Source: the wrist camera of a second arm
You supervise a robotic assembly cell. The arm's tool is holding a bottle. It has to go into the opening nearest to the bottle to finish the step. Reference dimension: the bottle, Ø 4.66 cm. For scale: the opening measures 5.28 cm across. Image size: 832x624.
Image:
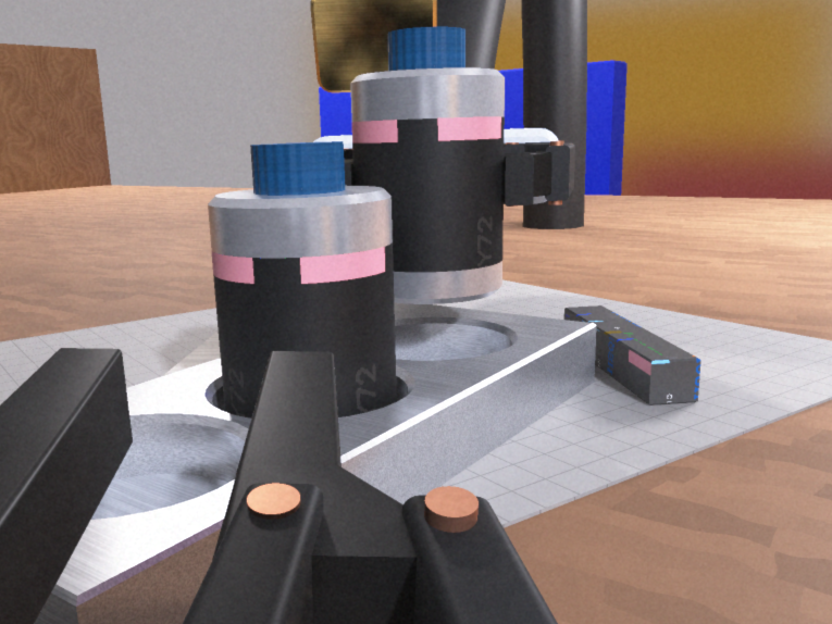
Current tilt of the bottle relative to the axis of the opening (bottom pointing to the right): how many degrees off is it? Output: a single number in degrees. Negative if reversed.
0
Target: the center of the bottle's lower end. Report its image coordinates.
(429, 290)
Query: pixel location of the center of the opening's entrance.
(430, 336)
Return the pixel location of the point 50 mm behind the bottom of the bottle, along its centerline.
(427, 131)
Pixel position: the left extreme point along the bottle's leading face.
(364, 291)
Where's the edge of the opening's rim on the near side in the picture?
(430, 358)
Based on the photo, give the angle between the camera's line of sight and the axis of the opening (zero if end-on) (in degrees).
76°
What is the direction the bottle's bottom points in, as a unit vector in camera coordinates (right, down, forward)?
[0.03, 0.97, 0.25]
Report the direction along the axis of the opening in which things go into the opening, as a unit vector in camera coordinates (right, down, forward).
[0.04, 0.97, 0.25]
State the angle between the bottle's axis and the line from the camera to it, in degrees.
79°
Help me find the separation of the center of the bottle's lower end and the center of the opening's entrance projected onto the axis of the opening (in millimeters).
15.1 mm
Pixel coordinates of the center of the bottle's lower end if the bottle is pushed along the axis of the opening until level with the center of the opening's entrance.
(430, 335)
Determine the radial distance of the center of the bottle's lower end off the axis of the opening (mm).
1.2 mm
